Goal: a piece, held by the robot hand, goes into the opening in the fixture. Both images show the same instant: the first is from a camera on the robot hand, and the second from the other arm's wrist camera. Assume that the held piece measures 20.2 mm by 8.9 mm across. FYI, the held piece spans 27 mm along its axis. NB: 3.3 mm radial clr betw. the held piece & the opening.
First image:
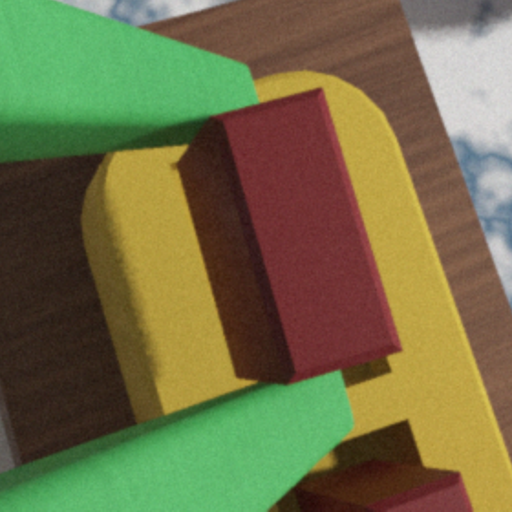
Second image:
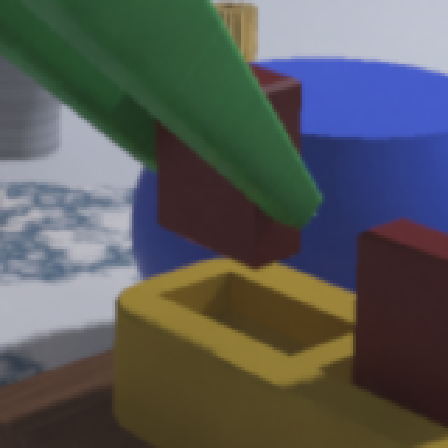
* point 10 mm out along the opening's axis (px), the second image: (260, 246)
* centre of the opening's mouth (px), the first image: (280, 267)
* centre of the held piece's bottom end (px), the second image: (227, 242)
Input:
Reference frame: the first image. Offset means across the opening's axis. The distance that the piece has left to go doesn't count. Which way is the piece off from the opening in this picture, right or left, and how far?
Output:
Left, 5.6 mm
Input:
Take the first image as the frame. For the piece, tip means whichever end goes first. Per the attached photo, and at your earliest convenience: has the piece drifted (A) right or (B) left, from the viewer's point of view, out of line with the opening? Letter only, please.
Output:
B
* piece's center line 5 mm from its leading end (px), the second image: (227, 210)
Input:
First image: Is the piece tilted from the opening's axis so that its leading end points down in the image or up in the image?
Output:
up
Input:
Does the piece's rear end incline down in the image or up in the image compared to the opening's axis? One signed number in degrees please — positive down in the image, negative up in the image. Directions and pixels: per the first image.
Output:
2
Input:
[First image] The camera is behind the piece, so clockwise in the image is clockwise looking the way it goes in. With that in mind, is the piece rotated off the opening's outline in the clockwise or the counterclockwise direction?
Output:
It's rotated off in the clockwise direction.
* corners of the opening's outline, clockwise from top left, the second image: (156, 294), (230, 271), (365, 328), (290, 356)
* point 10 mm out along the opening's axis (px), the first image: (304, 256)
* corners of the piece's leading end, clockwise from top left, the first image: (185, 170), (259, 150), (316, 345), (240, 367)
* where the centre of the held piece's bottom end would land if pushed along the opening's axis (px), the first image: (226, 269)
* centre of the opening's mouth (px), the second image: (258, 311)
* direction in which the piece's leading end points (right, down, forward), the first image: [-0.10, 0.22, 0.97]
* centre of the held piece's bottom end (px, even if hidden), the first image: (250, 257)
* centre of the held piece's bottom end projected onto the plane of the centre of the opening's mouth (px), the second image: (225, 317)
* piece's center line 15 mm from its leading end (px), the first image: (279, 244)
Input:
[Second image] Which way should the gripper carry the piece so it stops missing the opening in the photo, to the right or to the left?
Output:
It should carry it to the right.
